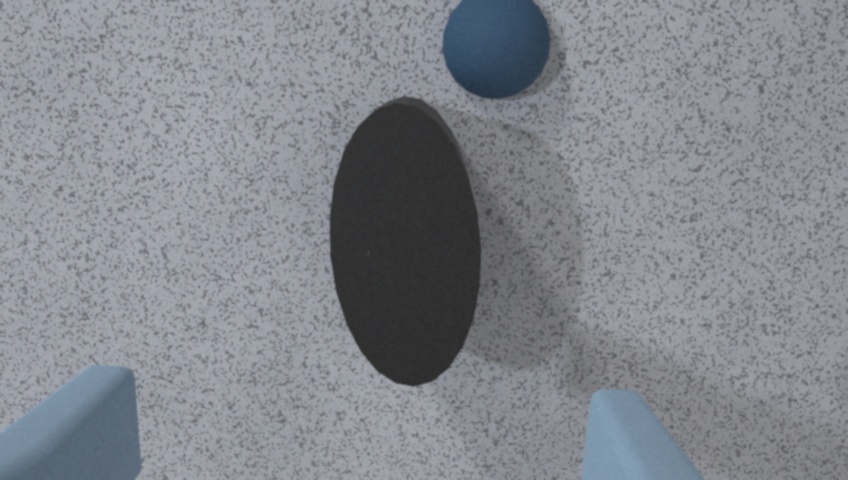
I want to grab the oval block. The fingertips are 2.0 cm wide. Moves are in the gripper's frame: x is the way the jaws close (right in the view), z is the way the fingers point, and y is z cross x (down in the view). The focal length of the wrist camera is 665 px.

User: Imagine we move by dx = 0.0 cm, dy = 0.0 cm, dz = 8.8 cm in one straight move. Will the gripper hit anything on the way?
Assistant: No.

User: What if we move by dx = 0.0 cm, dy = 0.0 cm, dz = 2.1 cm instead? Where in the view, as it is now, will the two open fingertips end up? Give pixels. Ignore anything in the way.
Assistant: (185, 367) and (561, 384)

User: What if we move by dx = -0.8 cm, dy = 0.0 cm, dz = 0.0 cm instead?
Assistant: (91, 421) and (537, 442)

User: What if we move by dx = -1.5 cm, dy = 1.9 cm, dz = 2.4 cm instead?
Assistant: (121, 444) and (475, 461)
